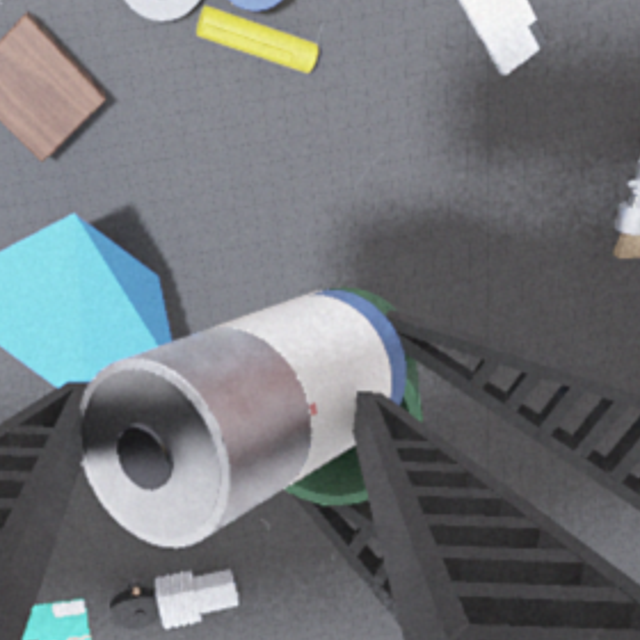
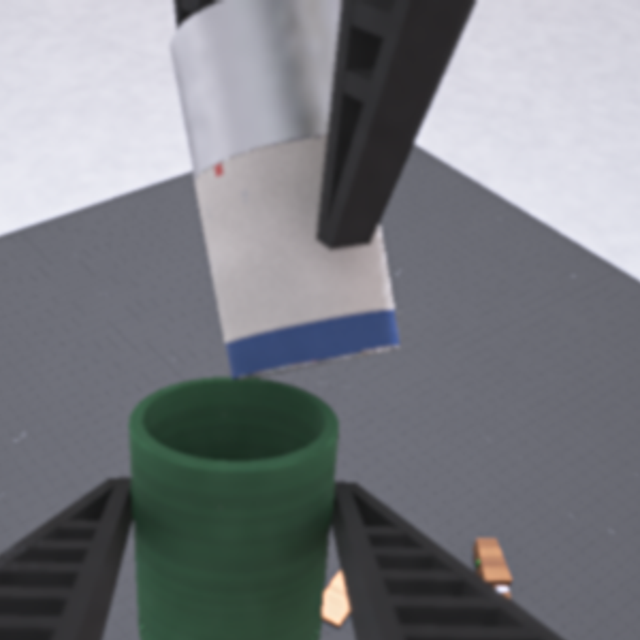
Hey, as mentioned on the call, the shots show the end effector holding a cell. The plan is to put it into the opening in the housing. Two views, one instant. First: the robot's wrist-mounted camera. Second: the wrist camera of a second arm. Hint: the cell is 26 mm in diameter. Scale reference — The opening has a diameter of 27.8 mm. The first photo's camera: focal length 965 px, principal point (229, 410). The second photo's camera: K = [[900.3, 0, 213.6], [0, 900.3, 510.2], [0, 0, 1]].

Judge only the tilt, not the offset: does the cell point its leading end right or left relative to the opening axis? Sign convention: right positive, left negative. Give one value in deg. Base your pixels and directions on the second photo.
+13
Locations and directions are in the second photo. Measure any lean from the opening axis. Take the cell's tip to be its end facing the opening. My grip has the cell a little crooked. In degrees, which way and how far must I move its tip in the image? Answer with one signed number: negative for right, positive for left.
13°
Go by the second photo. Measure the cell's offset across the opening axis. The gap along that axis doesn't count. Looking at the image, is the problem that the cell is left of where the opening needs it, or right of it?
It's right of it.
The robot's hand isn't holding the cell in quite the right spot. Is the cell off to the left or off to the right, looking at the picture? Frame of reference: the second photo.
It's off to the right.
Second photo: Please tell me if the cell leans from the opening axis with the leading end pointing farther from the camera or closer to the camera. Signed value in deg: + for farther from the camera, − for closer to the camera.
-24
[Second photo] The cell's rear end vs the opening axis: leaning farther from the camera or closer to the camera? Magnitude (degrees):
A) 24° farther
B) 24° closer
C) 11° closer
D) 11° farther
A
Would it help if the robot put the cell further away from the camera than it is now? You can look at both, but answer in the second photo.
No
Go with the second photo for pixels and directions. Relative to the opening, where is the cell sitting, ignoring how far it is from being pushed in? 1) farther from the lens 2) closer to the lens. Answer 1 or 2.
1
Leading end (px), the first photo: (337, 364)
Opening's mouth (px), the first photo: (333, 426)
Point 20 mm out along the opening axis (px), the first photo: (327, 473)
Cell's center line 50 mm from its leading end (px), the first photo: (147, 455)
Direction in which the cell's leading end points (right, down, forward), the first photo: [0.58, -0.27, 0.76]
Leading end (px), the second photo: (315, 365)
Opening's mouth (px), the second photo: (233, 417)
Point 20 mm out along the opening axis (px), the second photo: (236, 288)
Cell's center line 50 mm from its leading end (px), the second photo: (255, 27)
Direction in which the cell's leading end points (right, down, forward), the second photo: [0.19, 0.97, 0.12]
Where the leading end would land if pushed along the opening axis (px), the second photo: (312, 400)
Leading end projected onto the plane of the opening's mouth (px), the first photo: (339, 353)
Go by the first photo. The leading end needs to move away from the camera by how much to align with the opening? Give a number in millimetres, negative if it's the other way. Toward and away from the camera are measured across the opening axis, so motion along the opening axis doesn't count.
+13.9
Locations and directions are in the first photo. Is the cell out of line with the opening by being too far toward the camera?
Yes
